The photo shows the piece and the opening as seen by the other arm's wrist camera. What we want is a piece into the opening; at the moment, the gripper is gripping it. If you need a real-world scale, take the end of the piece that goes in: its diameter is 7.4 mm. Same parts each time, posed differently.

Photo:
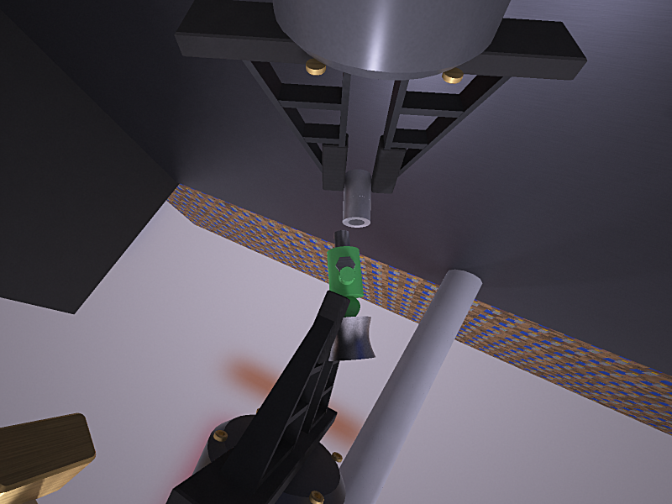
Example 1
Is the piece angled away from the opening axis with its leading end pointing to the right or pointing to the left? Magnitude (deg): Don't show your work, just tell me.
7° left
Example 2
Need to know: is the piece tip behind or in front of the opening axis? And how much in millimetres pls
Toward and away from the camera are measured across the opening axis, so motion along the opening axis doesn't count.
5 mm behind
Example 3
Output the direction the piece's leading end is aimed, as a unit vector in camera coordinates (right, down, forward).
[-0.07, -0.95, 0.31]

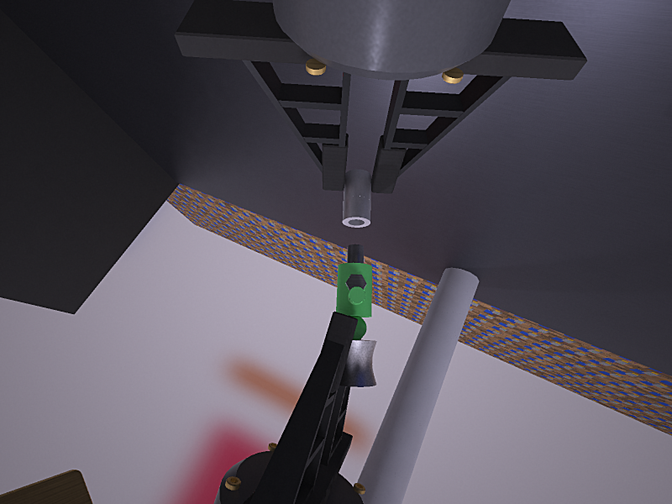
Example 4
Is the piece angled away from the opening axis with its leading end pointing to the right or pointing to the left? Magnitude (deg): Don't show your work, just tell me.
0°
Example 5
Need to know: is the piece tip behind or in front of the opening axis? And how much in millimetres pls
0 mm
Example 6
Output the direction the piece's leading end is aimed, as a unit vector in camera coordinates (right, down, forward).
[0.05, -0.96, 0.27]

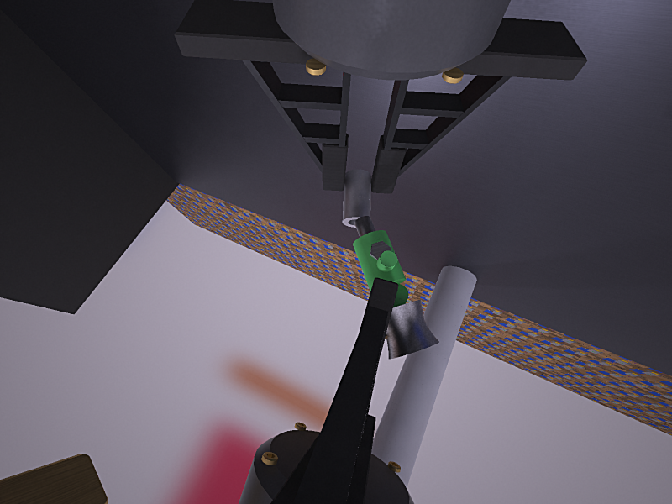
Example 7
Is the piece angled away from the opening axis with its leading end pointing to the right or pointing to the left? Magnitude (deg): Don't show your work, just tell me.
21° left
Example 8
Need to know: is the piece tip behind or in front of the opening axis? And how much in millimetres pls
7 mm in front
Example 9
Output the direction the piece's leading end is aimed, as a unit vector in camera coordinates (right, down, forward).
[-0.31, -0.90, 0.31]

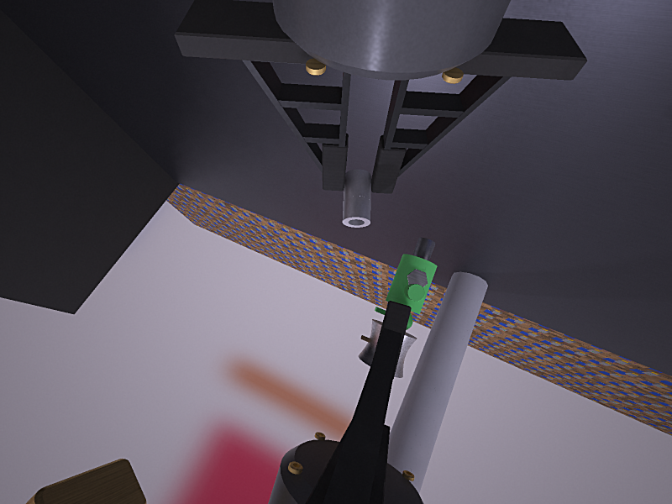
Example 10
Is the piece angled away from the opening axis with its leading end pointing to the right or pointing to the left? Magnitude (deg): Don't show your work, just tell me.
21° right
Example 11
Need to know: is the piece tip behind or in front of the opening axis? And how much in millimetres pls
0 mm
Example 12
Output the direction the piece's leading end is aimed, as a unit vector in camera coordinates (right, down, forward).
[0.37, -0.92, 0.08]

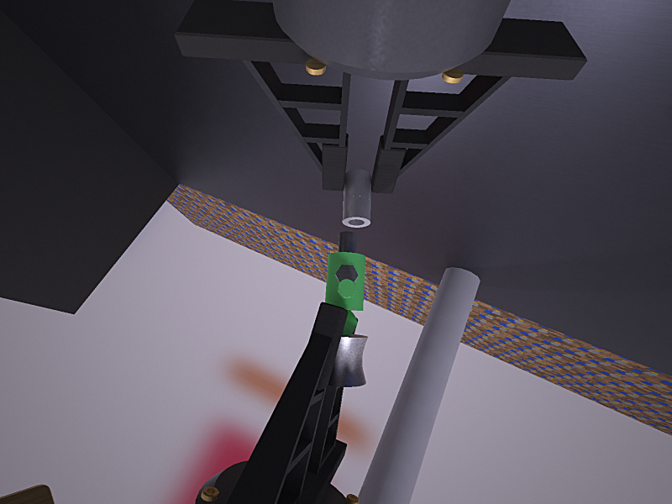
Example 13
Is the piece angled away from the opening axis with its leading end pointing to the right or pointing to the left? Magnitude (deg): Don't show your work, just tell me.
1° right
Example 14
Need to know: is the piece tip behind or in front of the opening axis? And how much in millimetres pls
12 mm in front
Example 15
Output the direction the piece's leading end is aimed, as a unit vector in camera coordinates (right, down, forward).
[0.06, -0.98, 0.20]

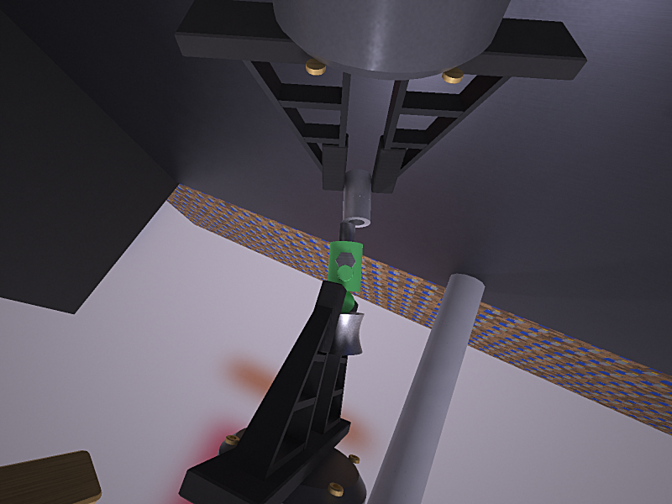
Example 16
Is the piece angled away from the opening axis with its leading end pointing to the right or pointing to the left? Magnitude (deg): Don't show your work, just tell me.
1° right
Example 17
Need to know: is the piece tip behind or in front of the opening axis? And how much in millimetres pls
1 mm behind
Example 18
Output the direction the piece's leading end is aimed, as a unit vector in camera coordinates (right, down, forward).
[0.06, -0.99, 0.13]

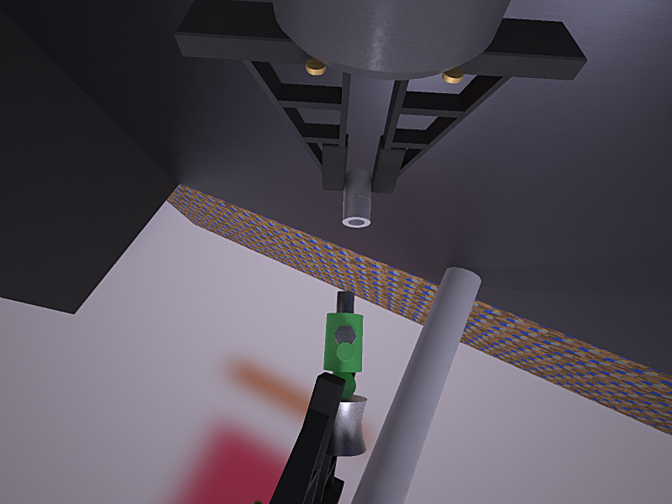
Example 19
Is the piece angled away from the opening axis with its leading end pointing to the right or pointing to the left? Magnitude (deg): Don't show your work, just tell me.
0°
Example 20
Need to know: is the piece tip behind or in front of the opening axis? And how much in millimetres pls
2 mm in front
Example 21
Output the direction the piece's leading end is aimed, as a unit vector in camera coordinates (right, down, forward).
[0.05, -0.95, 0.31]

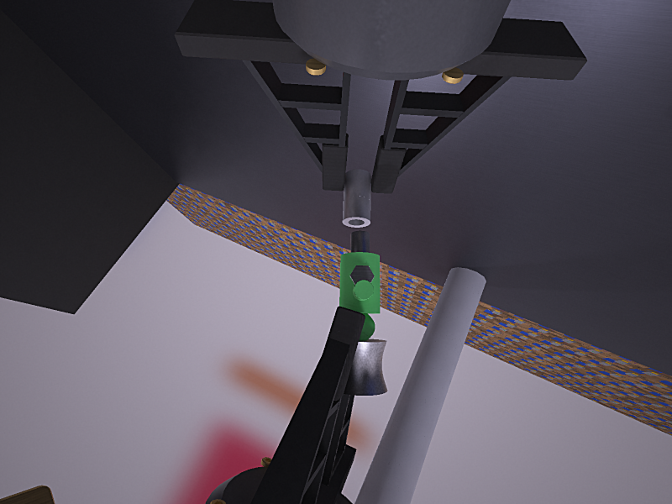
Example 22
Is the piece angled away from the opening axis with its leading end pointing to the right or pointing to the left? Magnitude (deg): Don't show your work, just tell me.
1° left
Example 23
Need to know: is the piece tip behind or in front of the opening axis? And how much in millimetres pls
17 mm in front
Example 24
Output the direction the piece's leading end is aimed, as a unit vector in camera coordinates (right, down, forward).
[0.03, -0.97, 0.23]
